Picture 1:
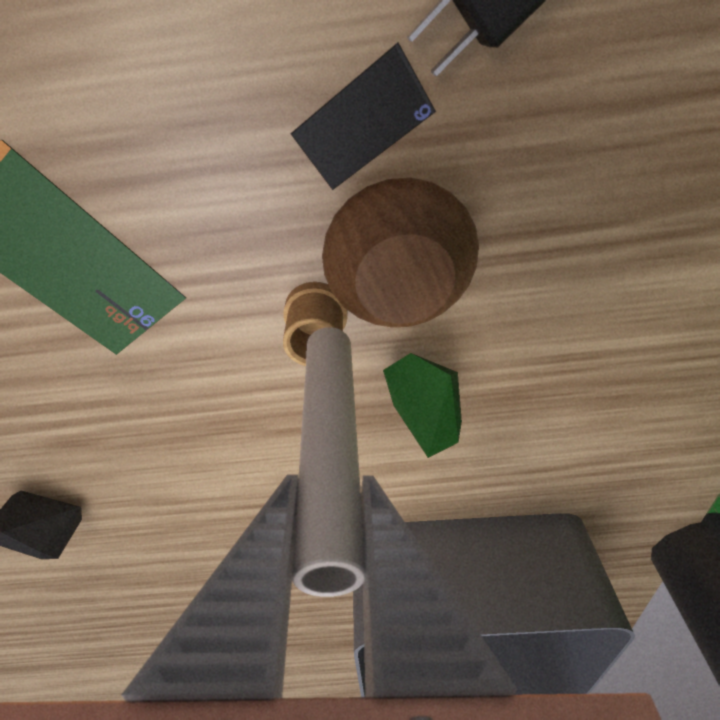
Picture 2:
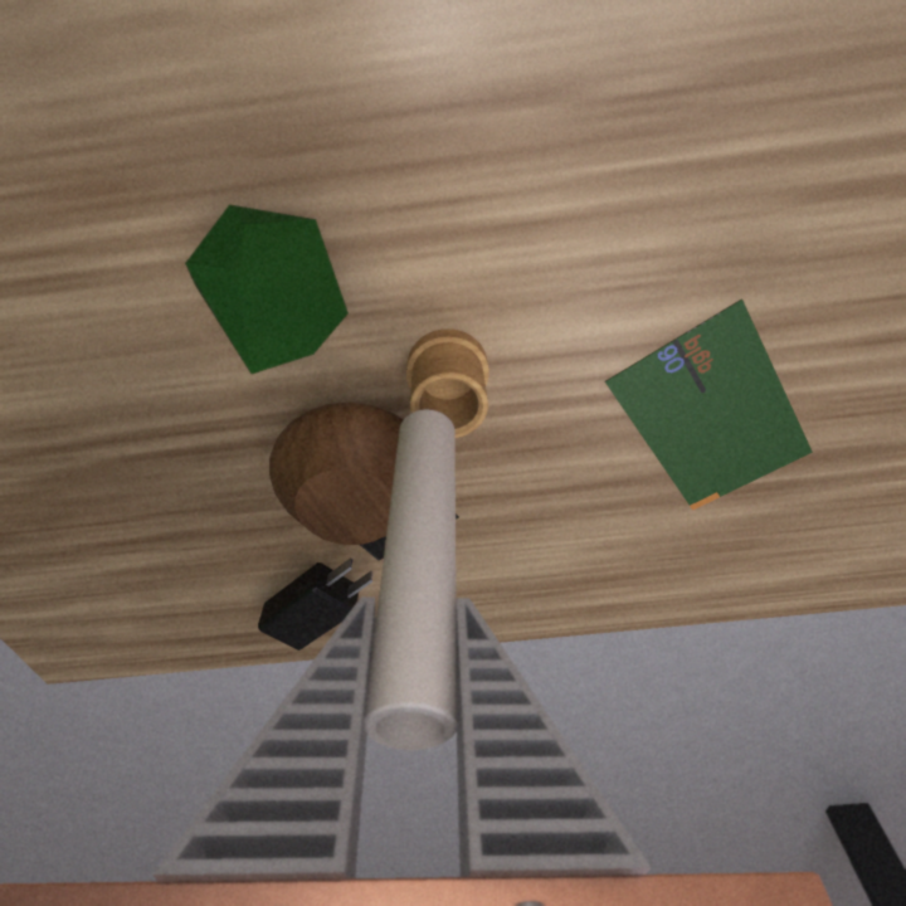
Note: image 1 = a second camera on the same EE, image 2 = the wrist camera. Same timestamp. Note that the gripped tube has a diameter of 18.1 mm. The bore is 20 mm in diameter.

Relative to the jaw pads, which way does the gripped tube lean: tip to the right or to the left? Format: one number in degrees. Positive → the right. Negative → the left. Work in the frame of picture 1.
-1
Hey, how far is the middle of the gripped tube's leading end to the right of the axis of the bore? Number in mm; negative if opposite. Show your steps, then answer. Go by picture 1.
Tip at (329, 345), bore at (313, 344)
Gap along the axis ≈ 7.5 mm
Pushed straight in, it lands at (329, 335)
Its miss has a component of 15.9 px to the right
Scale that way ≈ 2.34 px/mm
Offset = 15.9 / 2.34 = 6.8 mm
Answer: 6.8
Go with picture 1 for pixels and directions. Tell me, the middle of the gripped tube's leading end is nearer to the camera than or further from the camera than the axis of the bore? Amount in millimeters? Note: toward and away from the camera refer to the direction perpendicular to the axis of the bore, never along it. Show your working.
Picture 1: tip at (329, 345), bore at (313, 344)
Picture 2: tip at (427, 432), bore at (449, 407)
Let g be the gap along the axis, d the offset away from picture 1's camera, and s the offset to the right in picture 1
s ≈ 6.8 mm
In picture 1 it looks -0.1 mm out along the axis: 0.6 g + 0.8 d - 0.02 s = -0.1
In picture 2 it looks 7.9 mm out along the axis: 0.54 g - 0.83 d - 0.12 s = 7.9
Solving: g = 7.5 mm, d = -5.6 mm
Answer: 5.6 mm nearer
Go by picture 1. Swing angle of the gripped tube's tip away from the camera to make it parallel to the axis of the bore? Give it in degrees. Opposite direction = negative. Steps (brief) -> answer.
If it were straight, the gripped tube would be seen about 37° from end-on
It's seen about 36° from end-on
Its rear end leans 37 - 36 = 1° nearer to the camera, so its tip points further from the camera
Answer: -1
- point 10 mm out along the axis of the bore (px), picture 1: (311, 358)
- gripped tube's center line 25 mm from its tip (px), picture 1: (329, 385)
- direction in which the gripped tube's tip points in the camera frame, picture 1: [-0.05, -0.61, 0.79]
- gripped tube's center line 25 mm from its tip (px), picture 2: (424, 483)
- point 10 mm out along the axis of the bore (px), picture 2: (449, 424)
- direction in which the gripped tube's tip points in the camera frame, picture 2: [0.00, -0.62, 0.79]
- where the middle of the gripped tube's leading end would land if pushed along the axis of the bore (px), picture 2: (427, 419)
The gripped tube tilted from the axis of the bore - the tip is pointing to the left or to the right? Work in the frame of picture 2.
right
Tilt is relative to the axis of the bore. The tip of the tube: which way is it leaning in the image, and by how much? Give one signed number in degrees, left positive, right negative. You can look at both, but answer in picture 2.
-2°
